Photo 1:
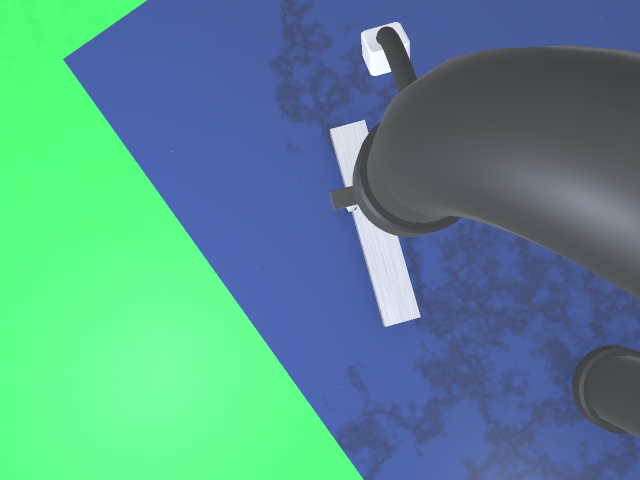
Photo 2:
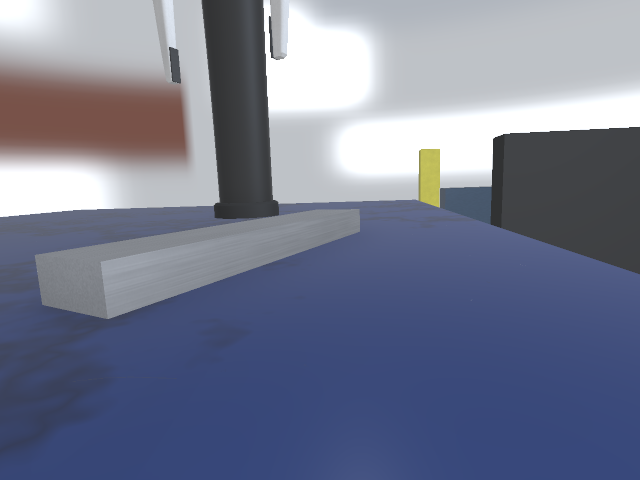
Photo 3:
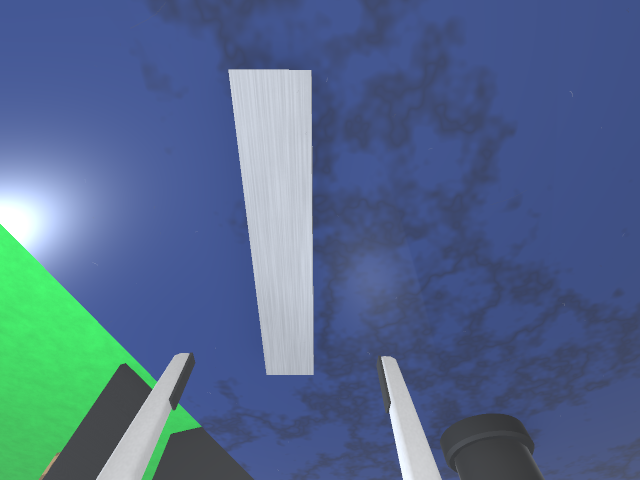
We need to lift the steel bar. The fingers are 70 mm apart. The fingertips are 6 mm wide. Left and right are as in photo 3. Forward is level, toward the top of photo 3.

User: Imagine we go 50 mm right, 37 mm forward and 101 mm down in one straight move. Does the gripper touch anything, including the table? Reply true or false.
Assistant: true
